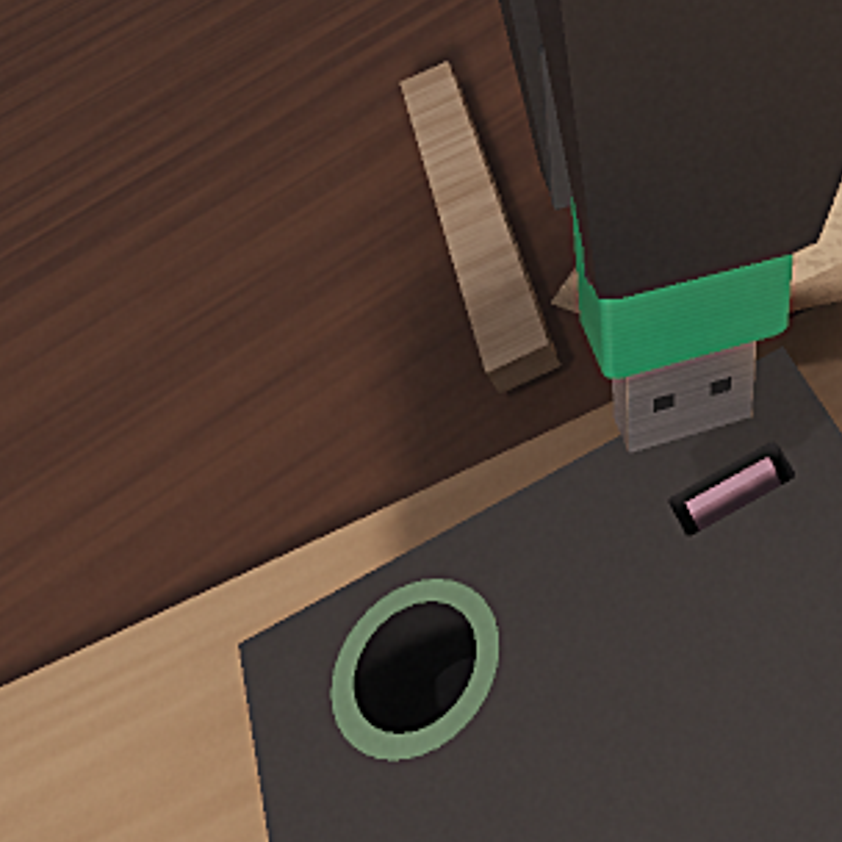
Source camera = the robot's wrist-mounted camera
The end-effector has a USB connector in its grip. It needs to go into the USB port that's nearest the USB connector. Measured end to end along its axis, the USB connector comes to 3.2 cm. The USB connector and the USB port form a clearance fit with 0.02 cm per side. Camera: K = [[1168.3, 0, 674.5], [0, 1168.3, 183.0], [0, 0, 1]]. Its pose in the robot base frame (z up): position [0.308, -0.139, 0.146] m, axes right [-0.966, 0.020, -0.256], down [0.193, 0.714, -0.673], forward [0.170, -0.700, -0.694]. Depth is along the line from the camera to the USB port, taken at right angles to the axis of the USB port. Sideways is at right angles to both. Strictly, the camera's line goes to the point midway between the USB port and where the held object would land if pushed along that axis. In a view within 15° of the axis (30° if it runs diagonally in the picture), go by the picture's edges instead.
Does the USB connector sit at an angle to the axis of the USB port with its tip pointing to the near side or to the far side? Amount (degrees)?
1 degree to the near side
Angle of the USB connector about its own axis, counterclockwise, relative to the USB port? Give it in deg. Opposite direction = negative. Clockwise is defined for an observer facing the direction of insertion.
-3
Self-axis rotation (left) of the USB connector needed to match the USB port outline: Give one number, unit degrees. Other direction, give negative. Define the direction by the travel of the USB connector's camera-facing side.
-3
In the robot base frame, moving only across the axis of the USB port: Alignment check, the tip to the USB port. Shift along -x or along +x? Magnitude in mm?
1.3 mm -x
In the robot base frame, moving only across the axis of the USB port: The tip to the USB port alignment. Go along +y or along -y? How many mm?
0.5 mm -y
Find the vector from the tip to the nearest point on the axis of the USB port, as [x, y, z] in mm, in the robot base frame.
[-1.3, -0.5, 0.0]
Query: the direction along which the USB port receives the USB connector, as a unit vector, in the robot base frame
[0.00, 0.00, -1.00]
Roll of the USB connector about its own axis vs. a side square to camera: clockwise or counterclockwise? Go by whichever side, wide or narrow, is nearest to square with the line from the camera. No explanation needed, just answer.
Counterclockwise
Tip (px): (683, 417)
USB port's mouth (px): (731, 487)
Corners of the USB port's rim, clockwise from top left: (667, 499), (774, 439), (797, 476), (687, 538)
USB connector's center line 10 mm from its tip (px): (683, 342)
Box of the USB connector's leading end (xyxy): [613, 382, 752, 455]
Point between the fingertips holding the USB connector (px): (674, 217)
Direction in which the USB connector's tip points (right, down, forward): [0.00, 0.78, 0.63]
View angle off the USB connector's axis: 40 degrees
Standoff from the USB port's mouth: 14.4 mm
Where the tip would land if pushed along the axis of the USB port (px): (719, 494)
